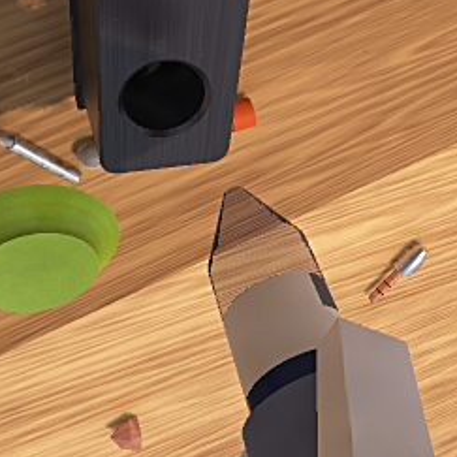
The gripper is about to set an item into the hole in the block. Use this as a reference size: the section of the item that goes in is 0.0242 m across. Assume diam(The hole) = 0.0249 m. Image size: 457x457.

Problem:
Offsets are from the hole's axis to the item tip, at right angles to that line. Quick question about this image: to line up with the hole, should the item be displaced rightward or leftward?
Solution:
It should be displaced leftward.
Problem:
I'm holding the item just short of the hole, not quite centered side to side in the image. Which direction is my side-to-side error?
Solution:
Rightward.
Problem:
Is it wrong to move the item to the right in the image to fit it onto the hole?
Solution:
Yes
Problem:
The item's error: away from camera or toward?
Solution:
Away from the camera.
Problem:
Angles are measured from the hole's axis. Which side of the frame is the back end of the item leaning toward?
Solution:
Left
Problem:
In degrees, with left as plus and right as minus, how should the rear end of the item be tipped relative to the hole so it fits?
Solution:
-3°
